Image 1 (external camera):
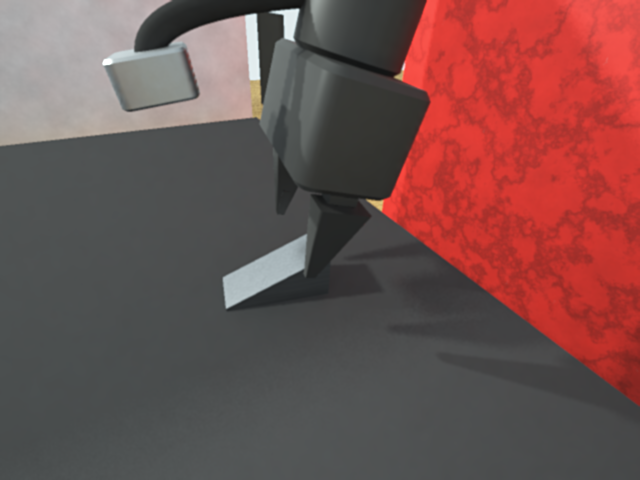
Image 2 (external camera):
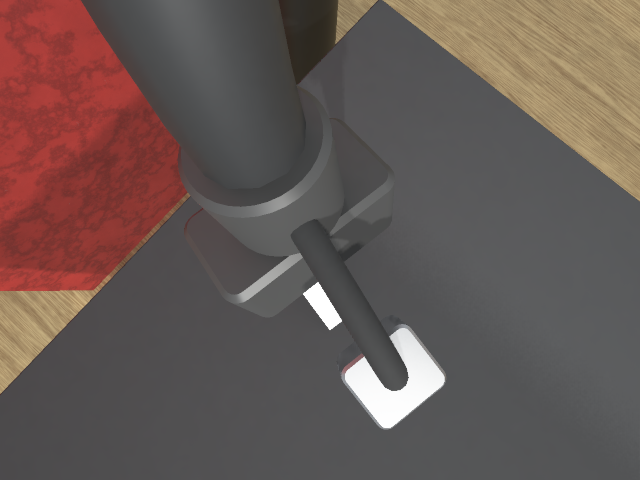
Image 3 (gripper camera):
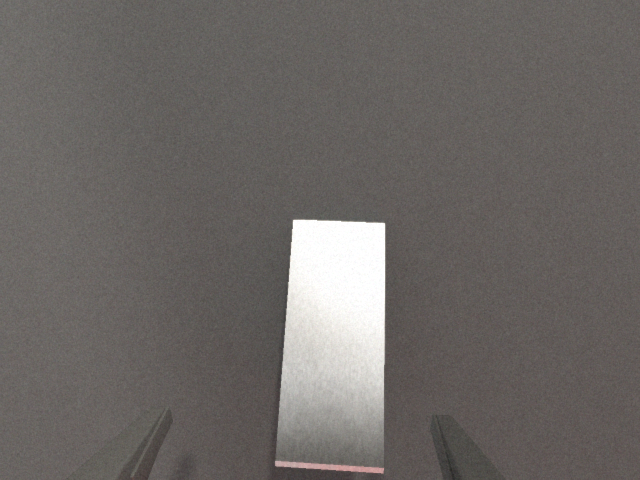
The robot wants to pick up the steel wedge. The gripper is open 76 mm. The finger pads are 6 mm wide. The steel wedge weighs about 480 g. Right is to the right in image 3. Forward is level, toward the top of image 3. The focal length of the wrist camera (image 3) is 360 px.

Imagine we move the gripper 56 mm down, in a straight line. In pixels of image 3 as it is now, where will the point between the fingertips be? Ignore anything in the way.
(311, 337)

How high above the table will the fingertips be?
-6 mm

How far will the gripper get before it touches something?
About 50 mm
